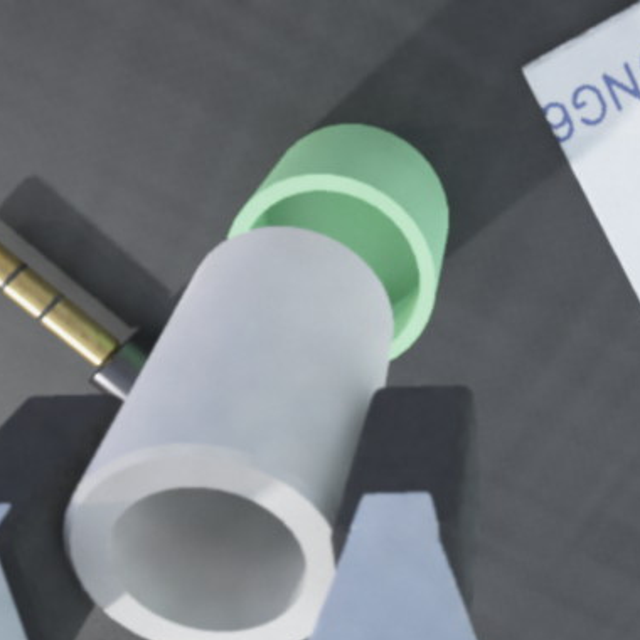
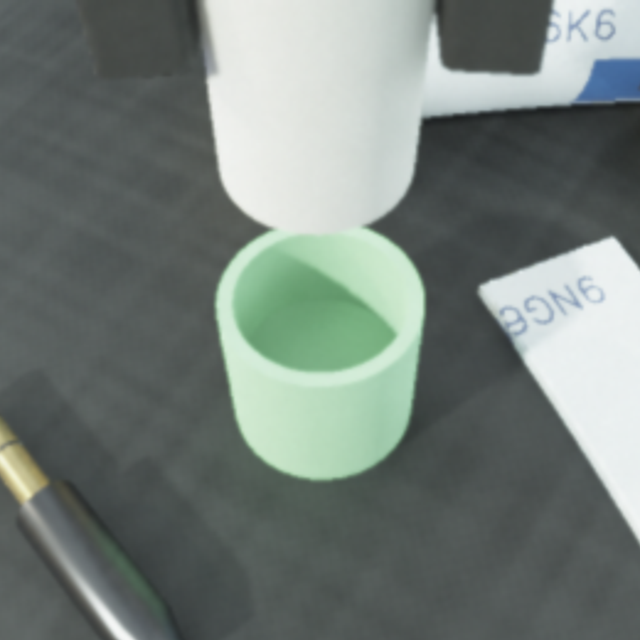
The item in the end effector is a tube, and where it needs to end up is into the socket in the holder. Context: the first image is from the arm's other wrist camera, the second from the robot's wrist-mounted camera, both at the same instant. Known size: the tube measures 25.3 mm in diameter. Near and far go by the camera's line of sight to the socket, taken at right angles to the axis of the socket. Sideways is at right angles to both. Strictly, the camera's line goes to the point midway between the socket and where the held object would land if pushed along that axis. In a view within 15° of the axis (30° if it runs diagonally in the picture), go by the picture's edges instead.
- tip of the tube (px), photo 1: (292, 320)
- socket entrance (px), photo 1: (330, 278)
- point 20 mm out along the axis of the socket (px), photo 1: (306, 332)
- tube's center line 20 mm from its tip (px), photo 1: (263, 405)
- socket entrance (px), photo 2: (320, 298)
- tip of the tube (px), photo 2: (316, 158)
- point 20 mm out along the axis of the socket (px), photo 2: (317, 212)
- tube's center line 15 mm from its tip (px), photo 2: (316, 80)
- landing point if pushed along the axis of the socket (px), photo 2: (320, 276)
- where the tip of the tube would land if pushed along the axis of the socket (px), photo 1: (326, 251)

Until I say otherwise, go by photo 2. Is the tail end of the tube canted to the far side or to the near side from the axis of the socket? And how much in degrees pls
5° to the near side

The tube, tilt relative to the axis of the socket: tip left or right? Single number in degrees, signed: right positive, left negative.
-1

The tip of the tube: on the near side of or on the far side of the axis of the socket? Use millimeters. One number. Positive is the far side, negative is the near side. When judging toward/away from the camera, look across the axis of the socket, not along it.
4.3

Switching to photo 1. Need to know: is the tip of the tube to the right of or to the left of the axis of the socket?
left
